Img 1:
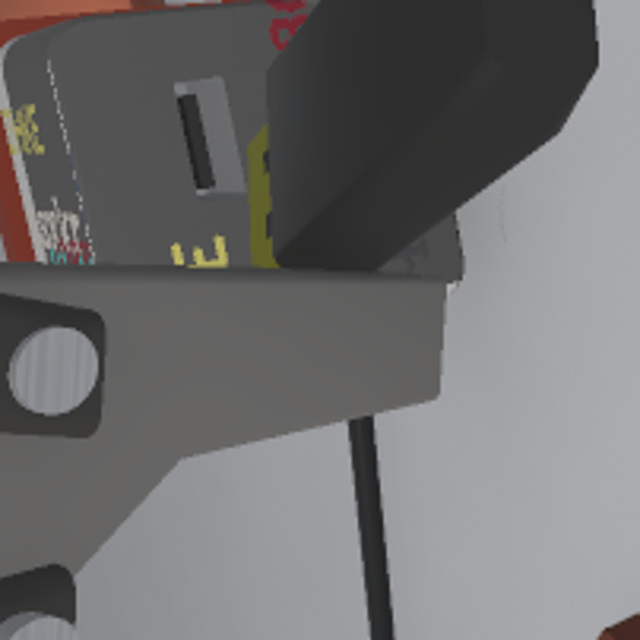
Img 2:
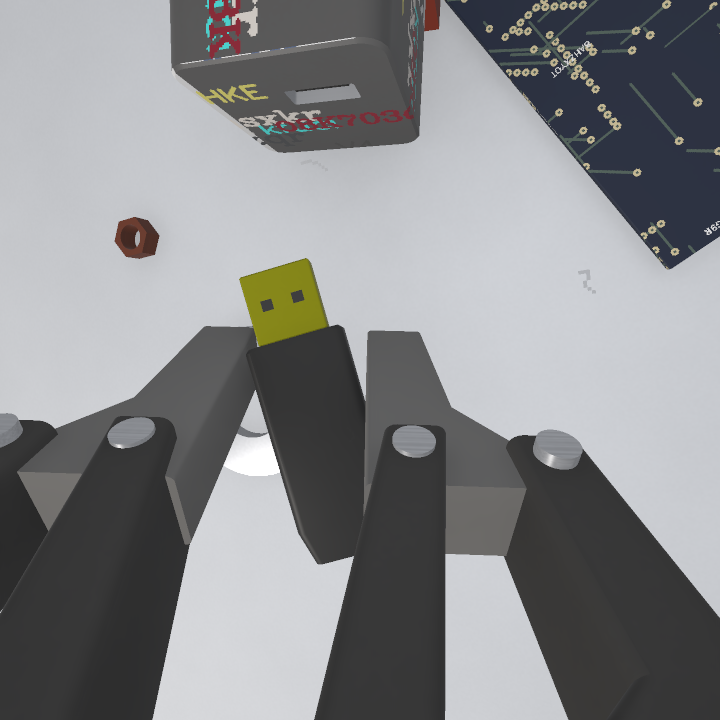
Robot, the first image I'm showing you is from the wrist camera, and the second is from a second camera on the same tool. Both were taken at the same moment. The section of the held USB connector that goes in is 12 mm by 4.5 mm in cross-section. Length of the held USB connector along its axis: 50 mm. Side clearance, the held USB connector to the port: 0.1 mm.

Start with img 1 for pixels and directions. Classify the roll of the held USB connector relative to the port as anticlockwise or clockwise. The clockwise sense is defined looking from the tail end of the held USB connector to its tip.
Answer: Clockwise
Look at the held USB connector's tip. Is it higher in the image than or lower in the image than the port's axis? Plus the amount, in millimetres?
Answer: 6.8 mm lower
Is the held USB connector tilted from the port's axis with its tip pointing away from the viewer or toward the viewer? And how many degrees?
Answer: 3 degrees away
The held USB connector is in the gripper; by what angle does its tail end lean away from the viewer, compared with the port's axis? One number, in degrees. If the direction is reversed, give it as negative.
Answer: -3
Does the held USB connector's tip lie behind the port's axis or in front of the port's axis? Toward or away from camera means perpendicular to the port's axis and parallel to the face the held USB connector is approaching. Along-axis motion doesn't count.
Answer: In front
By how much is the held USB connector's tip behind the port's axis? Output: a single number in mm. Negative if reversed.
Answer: -4.1
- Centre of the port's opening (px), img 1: x=211, y=140
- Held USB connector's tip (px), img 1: x=277, y=214
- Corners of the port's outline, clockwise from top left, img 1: x=173, y=82, x=222, y=76, x=247, y=195, x=199, y=203
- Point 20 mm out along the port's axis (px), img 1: x=284, y=136
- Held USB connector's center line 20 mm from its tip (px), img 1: x=357, y=135
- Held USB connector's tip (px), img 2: x=275, y=269
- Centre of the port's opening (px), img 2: x=322, y=94
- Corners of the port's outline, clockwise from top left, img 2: x=283, y=91, x=353, y=83, x=361, y=97, x=295, y=104
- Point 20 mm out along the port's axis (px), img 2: x=320, y=217
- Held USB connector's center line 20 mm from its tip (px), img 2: x=308, y=382
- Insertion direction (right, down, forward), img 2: [0.03, -0.99, -0.13]
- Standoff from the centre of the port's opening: 29.5 mm
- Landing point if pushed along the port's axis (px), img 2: x=276, y=82
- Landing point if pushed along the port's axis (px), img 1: x=168, y=207
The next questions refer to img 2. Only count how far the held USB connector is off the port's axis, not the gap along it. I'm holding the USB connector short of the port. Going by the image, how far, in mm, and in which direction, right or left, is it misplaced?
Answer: 7.6 mm, left
